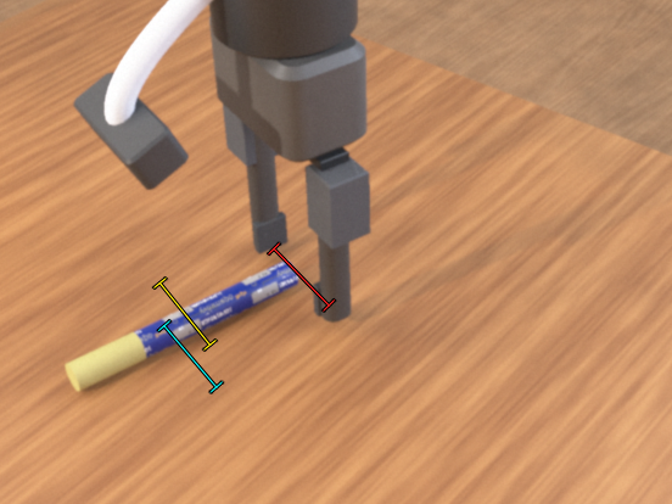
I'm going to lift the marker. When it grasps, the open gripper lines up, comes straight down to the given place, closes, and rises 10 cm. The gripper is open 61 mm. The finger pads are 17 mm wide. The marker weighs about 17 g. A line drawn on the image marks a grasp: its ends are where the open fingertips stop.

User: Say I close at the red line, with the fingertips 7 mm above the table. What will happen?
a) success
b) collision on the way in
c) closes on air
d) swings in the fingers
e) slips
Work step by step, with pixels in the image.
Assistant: Open fingertips: (273, 248) and (328, 305)
Way in: clear.
The fingers overlap it by 9 mm from their tips.
Width at the pads: 15 mm
Once gripped, the pads press on it head-on.
Weight: about 17 g
Center of mass: (185, 323), 69 mm horizontally from the middle of where it's gripped
The pads can hold that.
Answer: a
